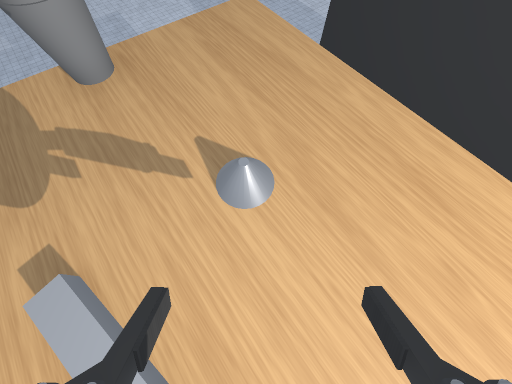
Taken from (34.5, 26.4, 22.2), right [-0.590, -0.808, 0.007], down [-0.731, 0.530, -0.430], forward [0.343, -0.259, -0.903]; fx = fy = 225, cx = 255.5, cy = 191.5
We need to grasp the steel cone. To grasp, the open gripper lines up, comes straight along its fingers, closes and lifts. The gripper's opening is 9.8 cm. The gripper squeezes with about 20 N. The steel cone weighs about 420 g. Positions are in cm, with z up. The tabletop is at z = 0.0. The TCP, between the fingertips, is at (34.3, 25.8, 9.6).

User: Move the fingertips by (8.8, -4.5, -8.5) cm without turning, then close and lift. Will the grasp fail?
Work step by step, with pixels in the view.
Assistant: Open fingertips: (198, 193) and (292, 193)
Their height above the table: 1.1 cm
Way in: clear.
The fingers overlap it by 0.6 cm from their tips.
They meet a corner or a slope.
That's too steep for friction to hold.
Answer: Yes
